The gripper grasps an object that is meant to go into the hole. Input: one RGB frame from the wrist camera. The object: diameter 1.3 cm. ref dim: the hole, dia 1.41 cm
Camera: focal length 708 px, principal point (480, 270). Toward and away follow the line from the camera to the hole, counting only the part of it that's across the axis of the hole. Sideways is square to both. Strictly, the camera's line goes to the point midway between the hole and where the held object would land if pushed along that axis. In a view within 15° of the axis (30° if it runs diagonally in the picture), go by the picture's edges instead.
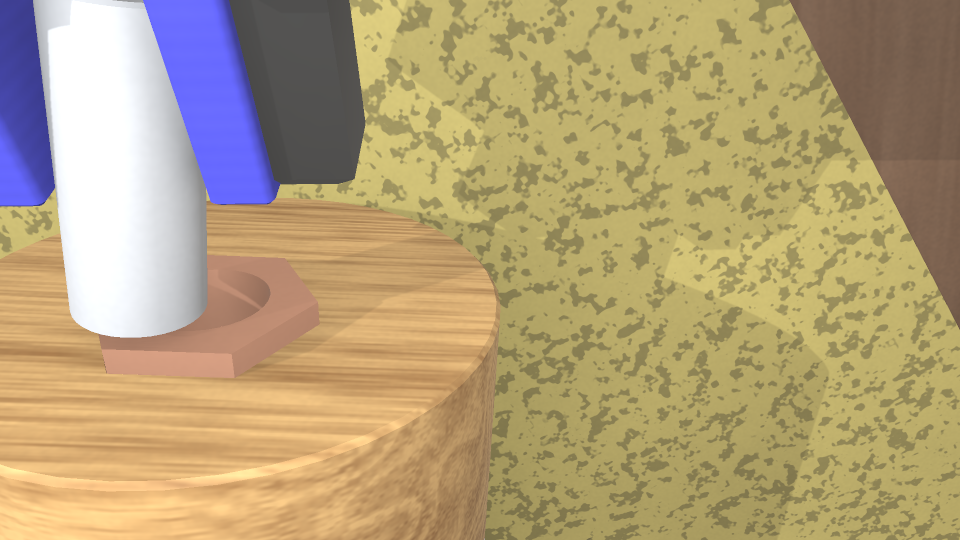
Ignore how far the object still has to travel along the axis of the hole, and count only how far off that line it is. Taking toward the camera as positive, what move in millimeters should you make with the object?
-2.4 mm

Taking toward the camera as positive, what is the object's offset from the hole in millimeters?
2.4 mm

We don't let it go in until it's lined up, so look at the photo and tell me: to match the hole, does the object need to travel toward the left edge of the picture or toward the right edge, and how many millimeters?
Toward the right edge, 6.3 mm

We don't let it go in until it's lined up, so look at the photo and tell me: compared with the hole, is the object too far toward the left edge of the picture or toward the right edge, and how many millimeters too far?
Toward the left edge, 6.3 mm

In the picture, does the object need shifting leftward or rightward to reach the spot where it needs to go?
It needs shifting rightward.

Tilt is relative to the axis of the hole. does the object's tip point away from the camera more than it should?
yes

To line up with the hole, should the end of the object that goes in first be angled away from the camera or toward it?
toward

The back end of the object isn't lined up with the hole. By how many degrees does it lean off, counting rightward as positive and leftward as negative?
+6°

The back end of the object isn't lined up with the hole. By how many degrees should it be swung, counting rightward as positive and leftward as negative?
-6°
